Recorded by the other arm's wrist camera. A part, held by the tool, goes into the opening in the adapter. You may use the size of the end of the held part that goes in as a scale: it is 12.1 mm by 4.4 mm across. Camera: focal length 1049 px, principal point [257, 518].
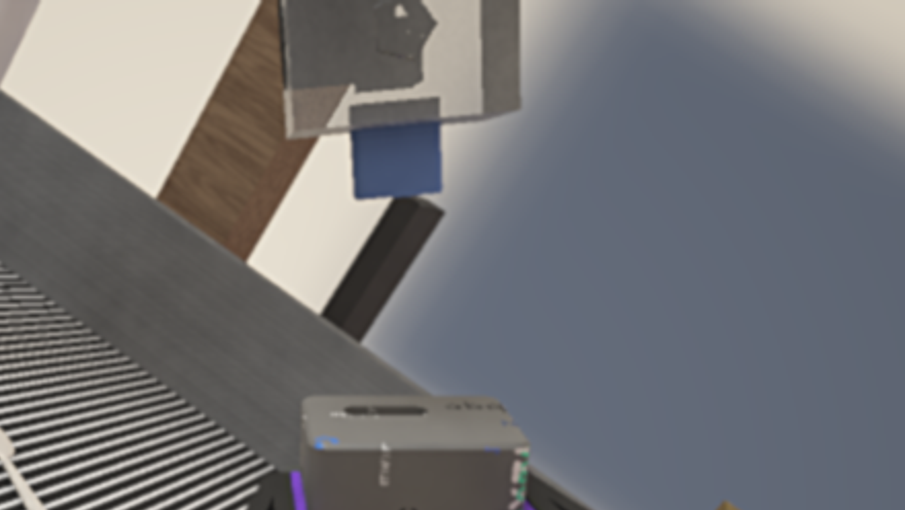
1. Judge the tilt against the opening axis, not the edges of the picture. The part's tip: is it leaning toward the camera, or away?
toward
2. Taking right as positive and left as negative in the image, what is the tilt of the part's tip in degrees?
6°
